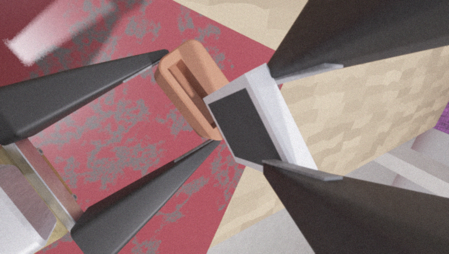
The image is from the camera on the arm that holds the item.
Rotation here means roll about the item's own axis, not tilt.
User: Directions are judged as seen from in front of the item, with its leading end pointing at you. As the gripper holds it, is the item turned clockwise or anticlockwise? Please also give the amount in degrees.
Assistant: 28° clockwise
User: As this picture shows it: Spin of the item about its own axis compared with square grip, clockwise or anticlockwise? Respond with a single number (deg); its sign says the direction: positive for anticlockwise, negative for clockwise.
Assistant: 28
